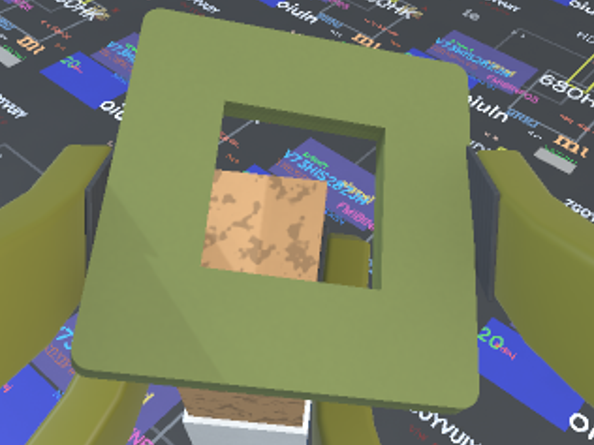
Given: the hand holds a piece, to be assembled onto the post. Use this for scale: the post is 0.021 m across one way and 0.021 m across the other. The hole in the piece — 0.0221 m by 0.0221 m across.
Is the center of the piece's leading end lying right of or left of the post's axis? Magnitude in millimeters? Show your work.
Leading end at [292, 203], post at [242, 245]
Gap along the axis ≈ 7.8 mm
Pushed straight on, it lands at [292, 226]
Its miss has a component of 51.1 px right
Scale that way ≈ 7.39 px/mm
Offset = 51.1 / 7.39 = 6.9 mm
Answer: 6.9 mm right
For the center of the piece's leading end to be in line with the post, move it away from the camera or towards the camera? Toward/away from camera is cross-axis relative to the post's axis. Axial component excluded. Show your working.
Leading end at [292, 203], post at [242, 245]
Gap along the axis ≈ 7.8 mm
Pushed straight on, it lands at [292, 226]
Its miss has a component of 14.6 px away from the camera
Scale that way ≈ 7.07 px/mm
Offset = 14.6 / 7.07 = 2.1 mm
Answer: Towards
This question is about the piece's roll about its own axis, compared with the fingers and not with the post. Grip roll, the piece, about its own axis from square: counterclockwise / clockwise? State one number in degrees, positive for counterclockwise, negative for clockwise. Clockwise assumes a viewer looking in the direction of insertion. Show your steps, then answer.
Across its leading end, its midline runs from [109, 176] to [461, 228]
Square in the fingers, that would run from [107, 187] to [461, 218]
So it's rolled about 3° clockwise
Answer: -3
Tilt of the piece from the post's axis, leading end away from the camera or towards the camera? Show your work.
Leading end at [292, 203]
10 mm back along its center line: [310, 173]
If it were straight, that would be at [293, 170]
The difference has a component of 3.0 px towards the camera
At about 7.6 px/mm, that's 3.0 / 7.6 = 0.4 mm
Its tail end leans asin(0.4 / 10) = 2° that way, so its leading end points away from the camera
Answer: Away
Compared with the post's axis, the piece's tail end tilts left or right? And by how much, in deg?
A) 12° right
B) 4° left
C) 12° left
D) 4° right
A
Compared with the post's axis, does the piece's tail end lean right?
Yes
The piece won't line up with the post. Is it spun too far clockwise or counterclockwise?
It's spun 3° too far counterclockwise.
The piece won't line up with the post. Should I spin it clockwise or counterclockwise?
Spin it 3° clockwise.
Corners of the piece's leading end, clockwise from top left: [143, 21], [457, 79], [467, 416], [65, 376]
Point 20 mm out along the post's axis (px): [235, 182]
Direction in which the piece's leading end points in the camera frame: [-0.28, 0.55, 0.78]
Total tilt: 12°
